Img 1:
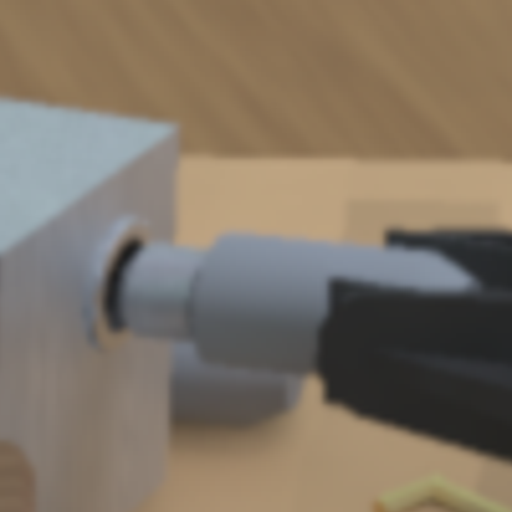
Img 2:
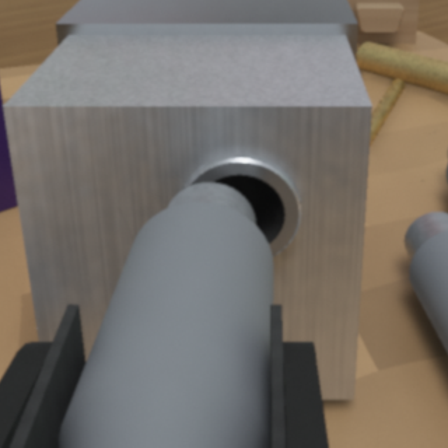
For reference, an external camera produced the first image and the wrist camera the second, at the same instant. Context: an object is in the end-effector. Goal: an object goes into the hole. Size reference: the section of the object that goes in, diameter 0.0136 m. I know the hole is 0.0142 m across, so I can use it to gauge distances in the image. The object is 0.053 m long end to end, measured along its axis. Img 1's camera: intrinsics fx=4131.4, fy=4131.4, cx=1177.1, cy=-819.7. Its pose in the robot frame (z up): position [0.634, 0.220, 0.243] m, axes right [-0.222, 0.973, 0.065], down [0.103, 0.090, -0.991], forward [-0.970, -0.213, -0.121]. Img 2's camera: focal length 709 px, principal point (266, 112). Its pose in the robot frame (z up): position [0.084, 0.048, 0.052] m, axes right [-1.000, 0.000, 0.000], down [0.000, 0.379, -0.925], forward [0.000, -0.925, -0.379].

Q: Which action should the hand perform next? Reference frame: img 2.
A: Swing the object's back end 3.1° farther from the camera, pivoting on its tip. Shift the object 4 mm right and 1 mm farther from the camera. Then push it straight in.
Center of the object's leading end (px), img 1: (134, 288)
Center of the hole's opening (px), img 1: (125, 285)
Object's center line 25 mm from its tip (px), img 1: (290, 305)
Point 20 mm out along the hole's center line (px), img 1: (249, 305)
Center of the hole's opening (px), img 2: (240, 214)
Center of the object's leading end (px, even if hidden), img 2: (211, 217)
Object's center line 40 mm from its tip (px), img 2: (173, 408)
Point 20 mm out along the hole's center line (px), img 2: (234, 293)
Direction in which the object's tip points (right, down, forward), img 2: [0.02, -0.33, 0.95]
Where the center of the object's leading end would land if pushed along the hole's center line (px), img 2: (213, 205)
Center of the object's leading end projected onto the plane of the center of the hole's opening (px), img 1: (112, 285)
